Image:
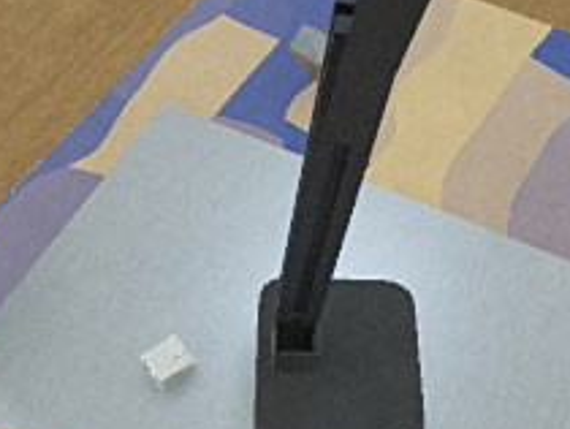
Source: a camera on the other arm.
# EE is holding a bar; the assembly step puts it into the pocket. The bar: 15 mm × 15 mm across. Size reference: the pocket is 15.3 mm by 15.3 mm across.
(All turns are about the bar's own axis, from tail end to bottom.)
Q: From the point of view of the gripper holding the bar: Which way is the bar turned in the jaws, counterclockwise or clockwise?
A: counterclockwise
